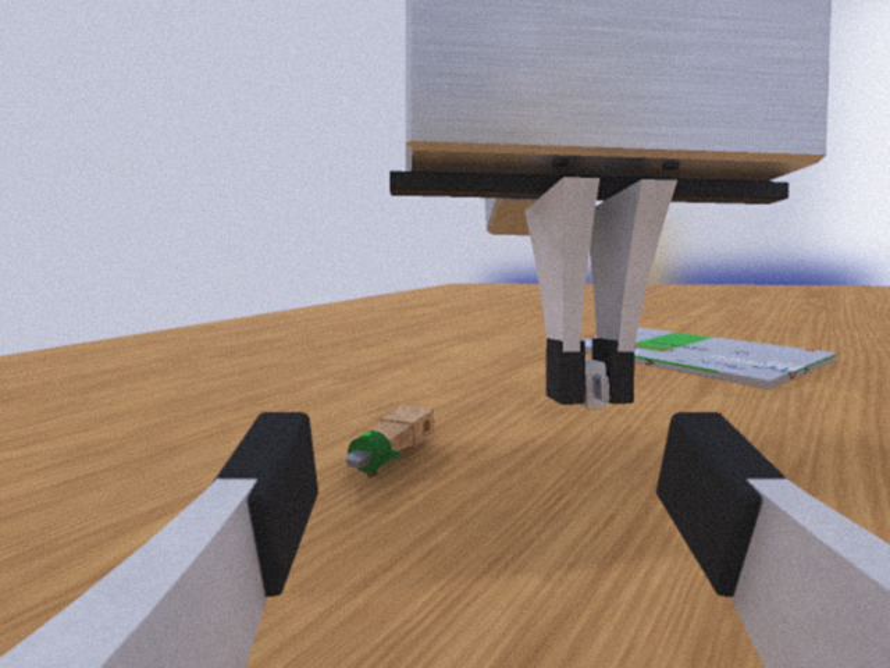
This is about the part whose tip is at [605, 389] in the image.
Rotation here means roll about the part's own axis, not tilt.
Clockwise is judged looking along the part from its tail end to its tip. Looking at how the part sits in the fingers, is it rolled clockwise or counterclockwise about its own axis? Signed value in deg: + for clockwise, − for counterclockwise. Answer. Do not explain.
4.4
